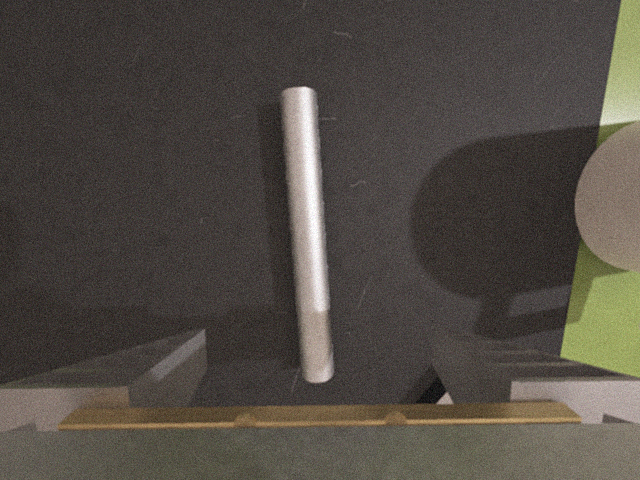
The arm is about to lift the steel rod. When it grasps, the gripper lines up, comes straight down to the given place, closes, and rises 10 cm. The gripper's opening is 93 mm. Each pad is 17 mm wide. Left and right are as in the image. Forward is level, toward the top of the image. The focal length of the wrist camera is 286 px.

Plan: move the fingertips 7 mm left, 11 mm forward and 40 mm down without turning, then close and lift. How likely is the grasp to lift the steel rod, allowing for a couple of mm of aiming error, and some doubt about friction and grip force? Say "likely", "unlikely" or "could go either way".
likely

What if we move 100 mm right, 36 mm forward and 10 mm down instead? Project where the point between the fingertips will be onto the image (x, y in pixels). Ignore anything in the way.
[553, 255]

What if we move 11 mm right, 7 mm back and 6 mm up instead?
[346, 371]

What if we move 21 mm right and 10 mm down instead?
[367, 335]
